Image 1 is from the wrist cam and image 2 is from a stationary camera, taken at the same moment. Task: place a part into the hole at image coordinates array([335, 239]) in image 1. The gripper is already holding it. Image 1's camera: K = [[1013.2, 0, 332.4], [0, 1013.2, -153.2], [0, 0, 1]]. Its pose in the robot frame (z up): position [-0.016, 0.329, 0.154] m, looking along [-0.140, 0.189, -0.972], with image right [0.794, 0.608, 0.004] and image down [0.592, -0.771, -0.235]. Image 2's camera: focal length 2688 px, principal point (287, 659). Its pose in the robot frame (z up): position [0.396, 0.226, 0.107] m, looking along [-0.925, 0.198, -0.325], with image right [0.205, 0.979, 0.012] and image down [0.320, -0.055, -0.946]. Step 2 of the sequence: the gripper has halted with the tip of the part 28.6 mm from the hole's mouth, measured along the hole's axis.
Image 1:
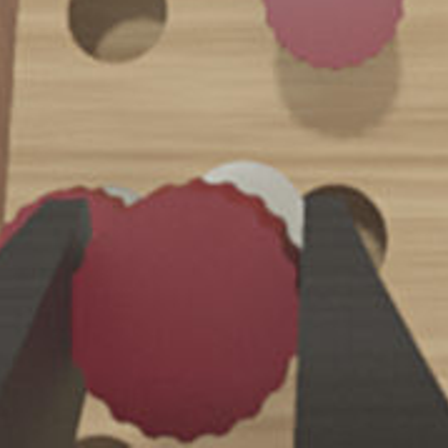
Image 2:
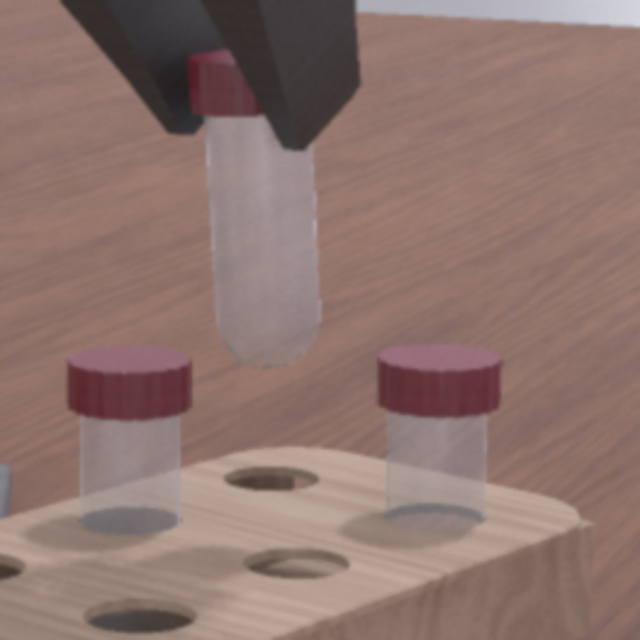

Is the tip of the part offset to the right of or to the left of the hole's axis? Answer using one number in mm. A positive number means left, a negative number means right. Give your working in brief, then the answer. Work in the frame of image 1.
Tip at (250, 218), hole at (335, 239)
Gap along the axis ≈ 28.6 mm
Pushed straight in, it lands at (264, 197)
Its miss has a component of 71.2 px left
Scale that way ≈ 6.27 px/mm
Offset = 71.2 / 6.27 = 11.4 mm
Final answer: 11.4
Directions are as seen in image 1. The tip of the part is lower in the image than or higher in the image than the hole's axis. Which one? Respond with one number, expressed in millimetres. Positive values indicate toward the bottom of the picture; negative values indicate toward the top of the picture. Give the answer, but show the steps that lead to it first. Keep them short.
Tip at (250, 218), hole at (335, 239)
Gap along the axis ≈ 28.6 mm
Pushed straight in, it lands at (264, 197)
Its miss has a component of 42.3 px toward the top of the picture
Scale that way ≈ 6.64 px/mm
Offset = 42.3 / 6.64 = 6.4 mm
Final answer: -6.4
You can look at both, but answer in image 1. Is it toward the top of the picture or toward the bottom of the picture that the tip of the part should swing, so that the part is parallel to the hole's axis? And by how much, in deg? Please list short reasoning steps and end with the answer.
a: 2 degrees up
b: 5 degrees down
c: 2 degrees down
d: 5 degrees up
Tip at (250, 218)
30 mm back along its center line: (216, 267)
If it were straight, that would be at (229, 253)
The difference has a component of 13.5 px toward the bottom of the picture
At about 10.29 px/mm, that's 13.5 / 10.29 = 1.3 mm
Its tail end leans asin(1.3 / 30) = 2° that way, so its tip points toward the top of the picture
Final answer: c
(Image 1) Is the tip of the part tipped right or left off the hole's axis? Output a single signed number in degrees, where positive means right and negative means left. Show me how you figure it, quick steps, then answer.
Tip at (250, 218)
30 mm back along its center line: (216, 267)
If it were straight, that would be at (229, 253)
The difference has a component of 12.3 px left
At about 9.64 px/mm, that's 12.3 / 9.64 = 1.3 mm
Its tail end leans asin(1.3 / 30) = 2° that way, so its tip points right
Final answer: 2
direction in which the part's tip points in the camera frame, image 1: [0.04, 0.19, 0.98]
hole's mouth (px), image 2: (296, 563)
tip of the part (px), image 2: (270, 367)
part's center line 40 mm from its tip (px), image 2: (257, 111)
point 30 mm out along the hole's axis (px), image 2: (299, 376)
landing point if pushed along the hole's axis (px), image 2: (269, 540)
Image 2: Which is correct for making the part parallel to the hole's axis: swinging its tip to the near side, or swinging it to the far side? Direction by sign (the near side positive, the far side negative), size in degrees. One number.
0
